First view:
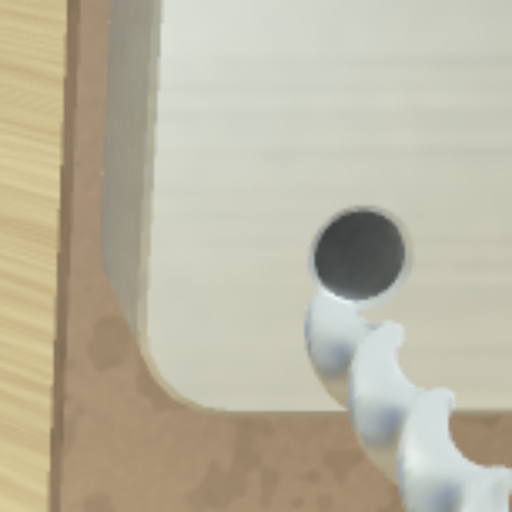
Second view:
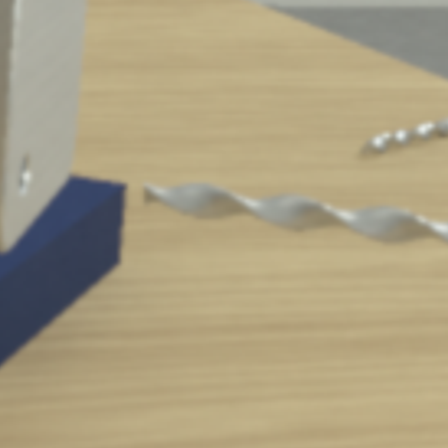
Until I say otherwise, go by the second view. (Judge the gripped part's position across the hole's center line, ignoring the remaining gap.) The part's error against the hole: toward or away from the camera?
Toward
